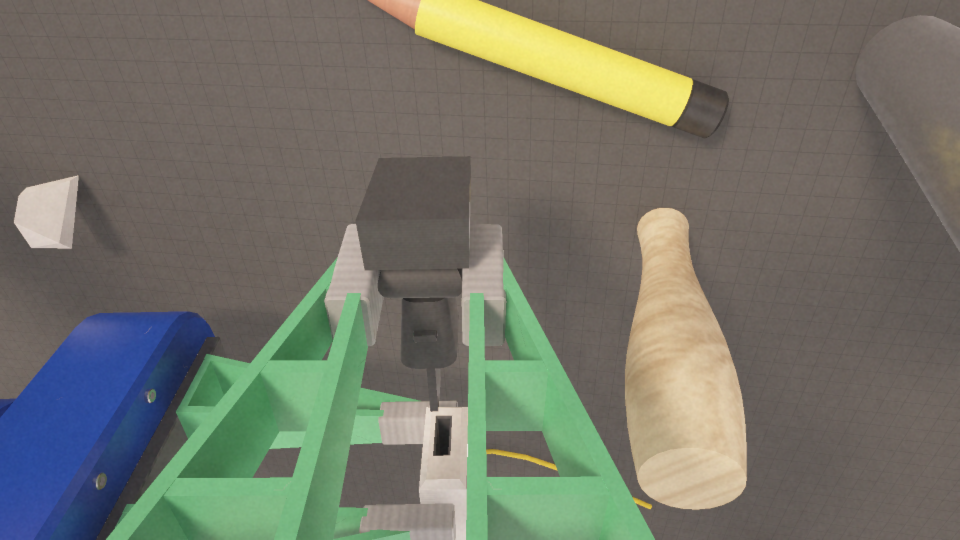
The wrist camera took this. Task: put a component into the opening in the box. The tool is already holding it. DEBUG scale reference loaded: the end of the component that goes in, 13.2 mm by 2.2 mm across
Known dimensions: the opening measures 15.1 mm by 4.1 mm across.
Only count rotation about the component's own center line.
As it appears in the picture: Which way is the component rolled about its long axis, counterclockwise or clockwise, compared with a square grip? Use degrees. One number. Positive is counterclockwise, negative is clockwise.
-0.1
